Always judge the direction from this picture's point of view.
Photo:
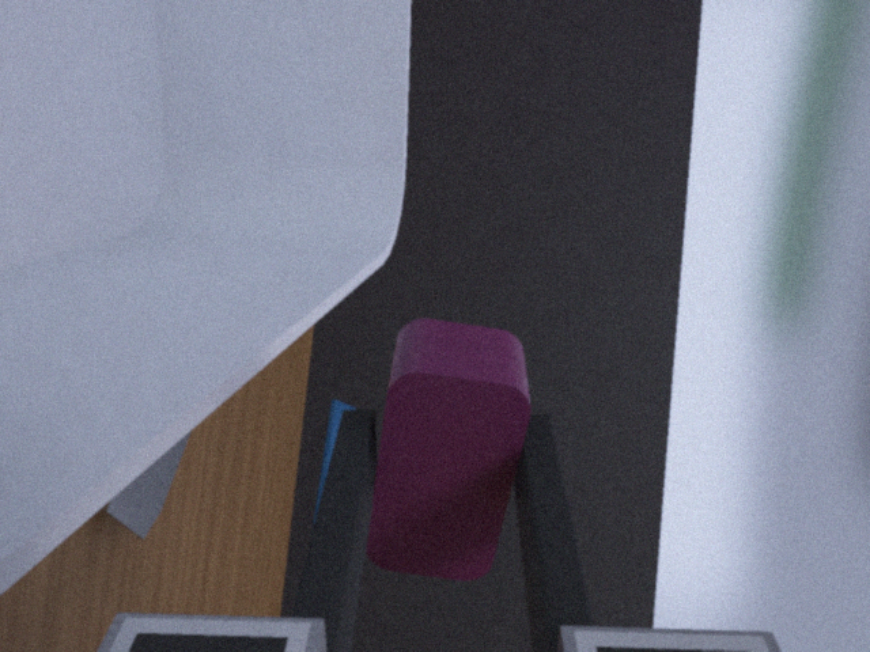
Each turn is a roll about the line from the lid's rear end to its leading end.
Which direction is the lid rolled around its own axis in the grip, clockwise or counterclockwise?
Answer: Clockwise
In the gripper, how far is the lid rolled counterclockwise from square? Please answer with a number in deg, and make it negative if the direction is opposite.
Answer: -8
